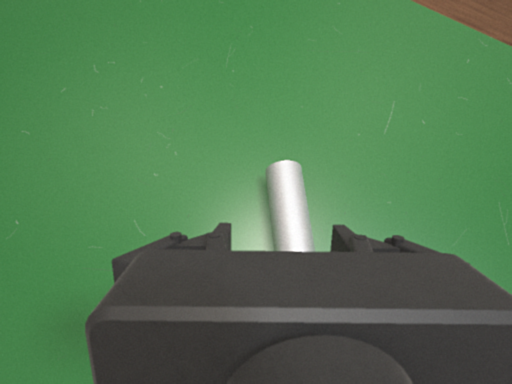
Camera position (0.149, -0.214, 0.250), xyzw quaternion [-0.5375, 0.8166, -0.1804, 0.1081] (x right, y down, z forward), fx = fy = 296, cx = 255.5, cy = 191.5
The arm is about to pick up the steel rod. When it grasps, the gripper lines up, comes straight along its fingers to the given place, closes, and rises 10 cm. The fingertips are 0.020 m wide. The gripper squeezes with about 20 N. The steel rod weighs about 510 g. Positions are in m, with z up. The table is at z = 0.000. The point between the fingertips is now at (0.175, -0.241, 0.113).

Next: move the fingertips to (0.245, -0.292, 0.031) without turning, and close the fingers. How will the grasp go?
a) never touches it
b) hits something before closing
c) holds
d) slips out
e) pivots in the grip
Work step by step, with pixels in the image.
Open fingertips: (262, 169) and (318, 170)
Their height above the table: 0.031 m
Way in: clear.
The fingers overlap it by 0.011 m from their tips.
They meet a corner or a slope.
That's too steep for friction to hold.
Answer: d

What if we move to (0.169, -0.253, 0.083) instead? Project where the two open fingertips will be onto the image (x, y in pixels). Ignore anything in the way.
(259, 258) and (342, 259)

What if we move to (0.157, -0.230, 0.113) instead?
(222, 291) and (329, 292)
